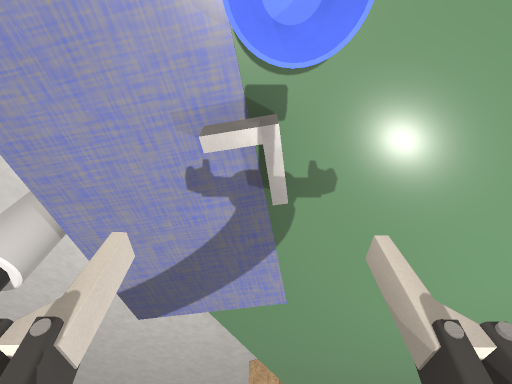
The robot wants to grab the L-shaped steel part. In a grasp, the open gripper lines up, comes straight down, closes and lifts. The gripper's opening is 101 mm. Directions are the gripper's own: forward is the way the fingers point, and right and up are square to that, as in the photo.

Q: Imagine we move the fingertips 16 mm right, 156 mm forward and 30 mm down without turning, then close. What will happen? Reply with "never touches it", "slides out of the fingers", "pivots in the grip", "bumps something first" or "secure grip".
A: bumps something first
